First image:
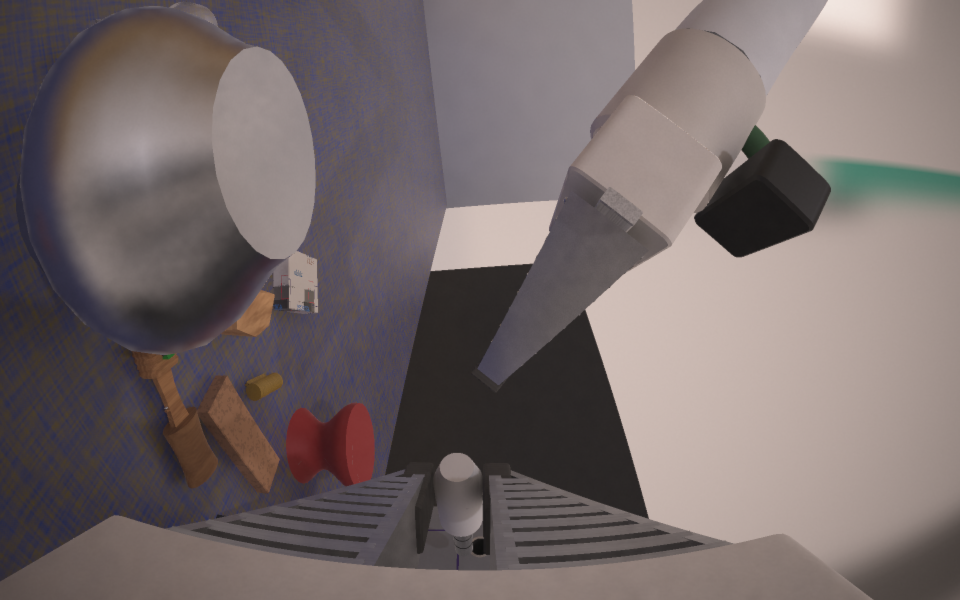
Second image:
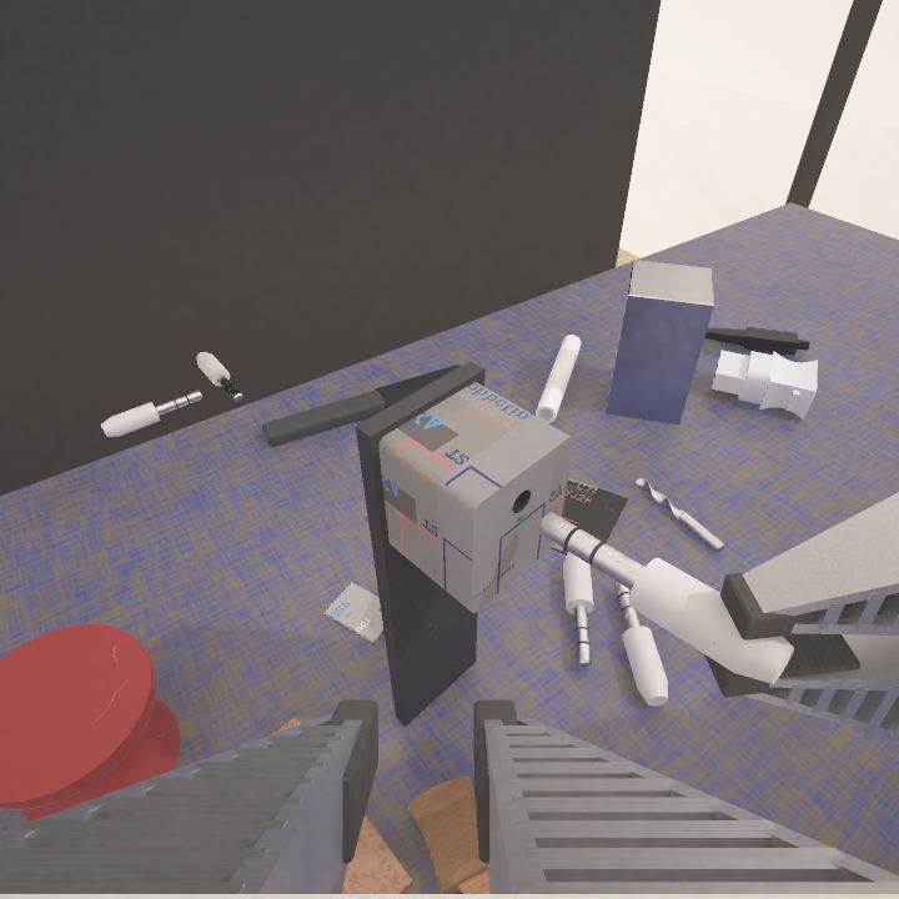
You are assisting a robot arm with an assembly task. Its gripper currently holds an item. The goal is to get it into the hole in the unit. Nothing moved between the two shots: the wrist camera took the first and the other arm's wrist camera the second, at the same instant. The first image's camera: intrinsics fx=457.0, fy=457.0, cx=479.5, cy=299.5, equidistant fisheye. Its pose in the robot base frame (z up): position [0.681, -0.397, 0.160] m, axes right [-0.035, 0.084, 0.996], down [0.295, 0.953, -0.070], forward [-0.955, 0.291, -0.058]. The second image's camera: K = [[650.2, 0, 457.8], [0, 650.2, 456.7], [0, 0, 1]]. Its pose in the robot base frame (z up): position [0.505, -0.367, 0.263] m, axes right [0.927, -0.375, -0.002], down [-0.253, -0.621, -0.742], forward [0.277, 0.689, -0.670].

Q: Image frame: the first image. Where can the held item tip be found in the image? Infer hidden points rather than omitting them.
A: (464, 549)
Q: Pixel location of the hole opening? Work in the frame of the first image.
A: (480, 546)
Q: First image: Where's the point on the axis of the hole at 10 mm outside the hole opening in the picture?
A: (477, 537)
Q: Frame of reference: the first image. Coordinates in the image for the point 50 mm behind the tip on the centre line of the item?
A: (458, 488)
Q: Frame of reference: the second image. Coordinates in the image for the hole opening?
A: (521, 501)
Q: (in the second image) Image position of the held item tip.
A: (543, 521)
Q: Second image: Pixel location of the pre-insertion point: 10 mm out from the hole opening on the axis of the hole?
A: (552, 522)
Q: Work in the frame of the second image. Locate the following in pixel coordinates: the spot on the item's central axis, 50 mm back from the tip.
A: (727, 632)
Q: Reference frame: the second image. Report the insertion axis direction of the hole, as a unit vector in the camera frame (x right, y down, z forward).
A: [-0.71, -0.47, 0.53]
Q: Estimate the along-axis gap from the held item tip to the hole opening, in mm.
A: 5.6 mm
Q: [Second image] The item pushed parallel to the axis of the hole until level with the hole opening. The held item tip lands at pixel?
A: (527, 510)
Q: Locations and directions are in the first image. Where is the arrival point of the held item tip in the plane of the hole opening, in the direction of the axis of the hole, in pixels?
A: (465, 553)
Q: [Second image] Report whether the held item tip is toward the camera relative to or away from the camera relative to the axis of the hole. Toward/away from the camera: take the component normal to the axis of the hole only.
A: away
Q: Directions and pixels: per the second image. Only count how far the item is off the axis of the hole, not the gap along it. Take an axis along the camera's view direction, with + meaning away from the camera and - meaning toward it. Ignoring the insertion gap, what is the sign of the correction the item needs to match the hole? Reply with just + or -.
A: -
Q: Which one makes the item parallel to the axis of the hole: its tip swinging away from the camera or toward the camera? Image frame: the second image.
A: toward
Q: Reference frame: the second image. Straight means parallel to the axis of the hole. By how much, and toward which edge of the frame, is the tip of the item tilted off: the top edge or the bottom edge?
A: 3° toward the bottom edge
